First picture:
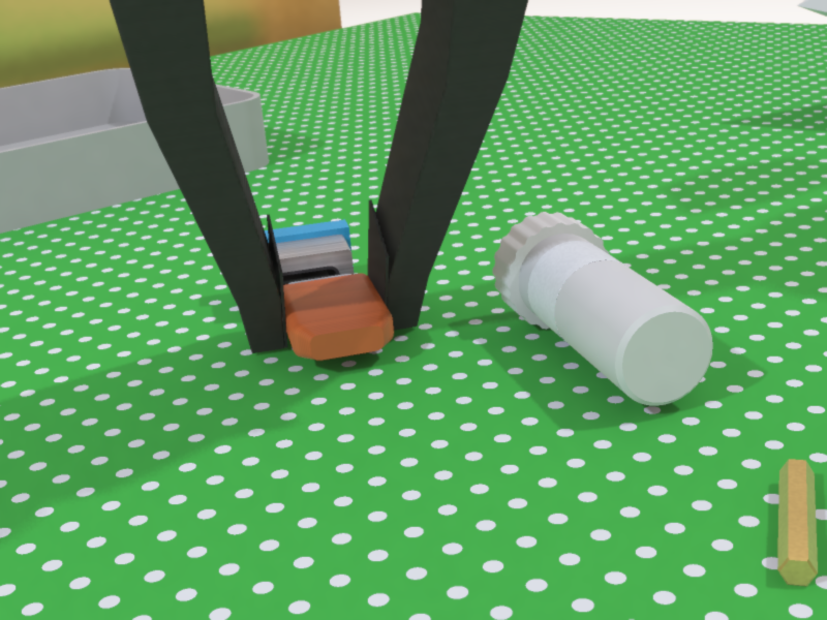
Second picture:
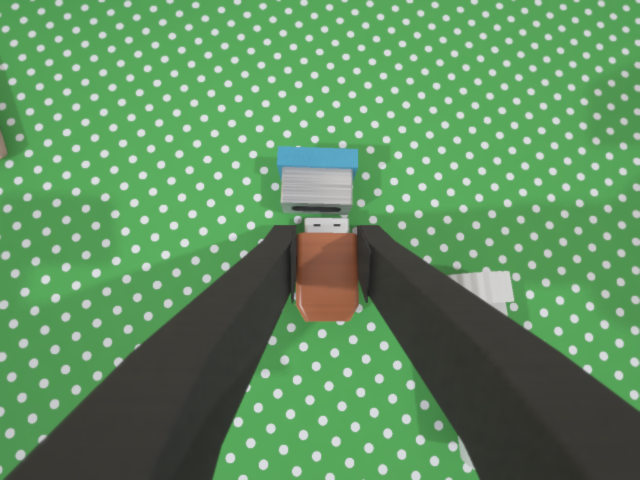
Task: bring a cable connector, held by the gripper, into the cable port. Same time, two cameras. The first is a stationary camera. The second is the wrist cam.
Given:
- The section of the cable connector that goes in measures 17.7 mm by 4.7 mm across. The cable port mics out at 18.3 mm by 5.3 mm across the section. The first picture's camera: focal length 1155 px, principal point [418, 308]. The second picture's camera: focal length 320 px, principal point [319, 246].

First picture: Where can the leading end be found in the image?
[320, 286]
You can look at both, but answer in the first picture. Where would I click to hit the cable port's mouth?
[302, 282]
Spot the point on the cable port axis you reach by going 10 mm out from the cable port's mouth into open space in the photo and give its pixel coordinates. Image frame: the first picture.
[306, 295]
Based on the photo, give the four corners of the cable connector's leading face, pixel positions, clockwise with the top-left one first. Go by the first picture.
[285, 282], [353, 272], [355, 289], [287, 299]
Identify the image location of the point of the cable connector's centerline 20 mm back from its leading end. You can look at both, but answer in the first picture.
[333, 313]
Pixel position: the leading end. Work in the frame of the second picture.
[326, 219]
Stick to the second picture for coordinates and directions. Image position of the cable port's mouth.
[316, 209]
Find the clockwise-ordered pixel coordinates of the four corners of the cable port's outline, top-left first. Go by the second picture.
[293, 206], [339, 207], [338, 211], [293, 210]
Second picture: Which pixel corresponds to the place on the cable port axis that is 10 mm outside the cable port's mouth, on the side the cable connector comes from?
[315, 233]
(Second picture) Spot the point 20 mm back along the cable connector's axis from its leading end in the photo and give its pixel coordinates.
[327, 269]
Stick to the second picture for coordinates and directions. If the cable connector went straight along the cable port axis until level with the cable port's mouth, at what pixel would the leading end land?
[326, 209]
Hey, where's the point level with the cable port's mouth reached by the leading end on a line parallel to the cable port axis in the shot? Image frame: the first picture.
[318, 281]
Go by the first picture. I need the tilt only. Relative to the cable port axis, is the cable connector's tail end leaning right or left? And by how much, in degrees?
1 deg right
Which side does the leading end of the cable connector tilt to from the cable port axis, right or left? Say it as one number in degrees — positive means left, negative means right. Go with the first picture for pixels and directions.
1
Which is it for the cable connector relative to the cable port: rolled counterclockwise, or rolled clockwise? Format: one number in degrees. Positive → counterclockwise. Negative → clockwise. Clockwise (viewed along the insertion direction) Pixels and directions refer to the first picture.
0
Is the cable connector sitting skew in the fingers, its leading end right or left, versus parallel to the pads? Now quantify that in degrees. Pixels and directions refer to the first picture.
0 deg
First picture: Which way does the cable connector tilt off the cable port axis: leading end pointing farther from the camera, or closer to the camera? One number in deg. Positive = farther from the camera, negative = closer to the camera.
-1
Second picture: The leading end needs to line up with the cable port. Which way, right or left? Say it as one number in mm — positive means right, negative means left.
-4.3
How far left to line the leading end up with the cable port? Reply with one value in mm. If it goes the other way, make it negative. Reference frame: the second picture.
4.3
